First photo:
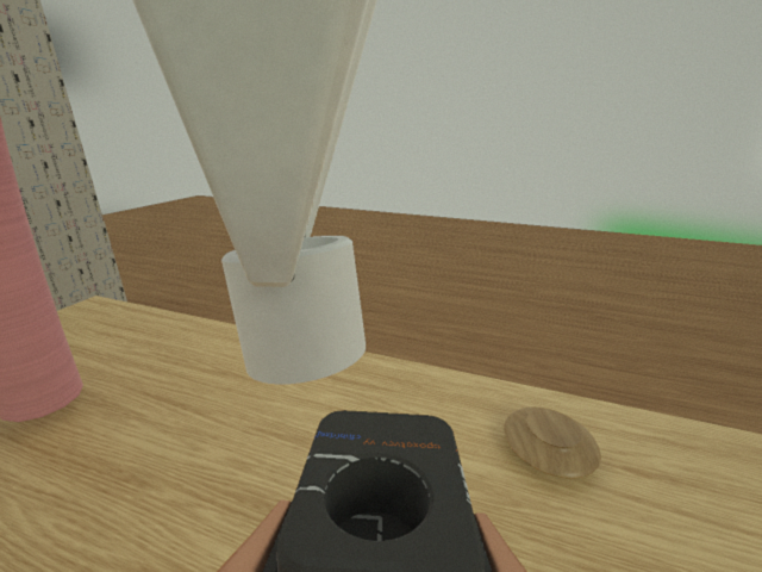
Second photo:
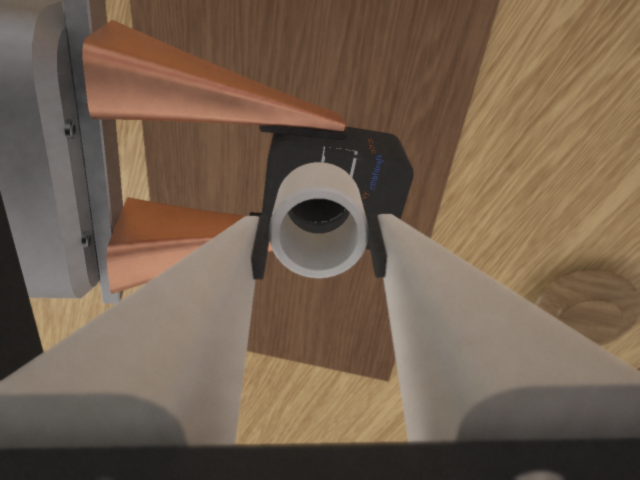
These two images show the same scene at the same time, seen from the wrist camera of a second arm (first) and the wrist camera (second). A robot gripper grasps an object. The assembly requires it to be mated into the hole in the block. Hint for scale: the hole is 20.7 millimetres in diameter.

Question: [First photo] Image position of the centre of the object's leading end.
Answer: (307, 353)

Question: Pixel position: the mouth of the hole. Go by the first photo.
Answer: (377, 490)

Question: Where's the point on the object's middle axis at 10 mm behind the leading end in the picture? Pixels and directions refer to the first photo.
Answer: (297, 298)

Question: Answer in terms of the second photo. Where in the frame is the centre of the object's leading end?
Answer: (318, 203)

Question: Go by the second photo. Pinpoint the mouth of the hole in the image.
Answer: (318, 195)

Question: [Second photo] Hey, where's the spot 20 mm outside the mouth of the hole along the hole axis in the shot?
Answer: (318, 229)

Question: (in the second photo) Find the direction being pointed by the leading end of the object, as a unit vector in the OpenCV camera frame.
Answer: [0.00, -0.41, 0.91]

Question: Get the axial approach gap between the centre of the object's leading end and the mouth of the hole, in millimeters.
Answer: 29

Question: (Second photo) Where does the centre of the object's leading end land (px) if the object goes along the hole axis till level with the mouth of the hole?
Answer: (317, 156)

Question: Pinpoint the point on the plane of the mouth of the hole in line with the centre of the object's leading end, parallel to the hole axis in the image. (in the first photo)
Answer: (308, 494)

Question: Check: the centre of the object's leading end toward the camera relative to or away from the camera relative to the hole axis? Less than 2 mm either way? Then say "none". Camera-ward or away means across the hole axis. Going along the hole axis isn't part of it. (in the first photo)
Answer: none

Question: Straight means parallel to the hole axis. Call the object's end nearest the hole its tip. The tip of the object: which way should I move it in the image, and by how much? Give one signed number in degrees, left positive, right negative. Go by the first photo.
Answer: 8.6°

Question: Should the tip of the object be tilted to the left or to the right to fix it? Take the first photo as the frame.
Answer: The tip should be tilted to the left.

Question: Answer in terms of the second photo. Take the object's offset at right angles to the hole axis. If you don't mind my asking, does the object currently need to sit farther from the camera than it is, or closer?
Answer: farther

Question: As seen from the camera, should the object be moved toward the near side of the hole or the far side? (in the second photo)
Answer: far

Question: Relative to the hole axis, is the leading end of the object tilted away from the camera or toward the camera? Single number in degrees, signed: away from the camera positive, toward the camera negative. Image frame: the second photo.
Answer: 8.6

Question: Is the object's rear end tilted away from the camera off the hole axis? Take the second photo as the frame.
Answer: No
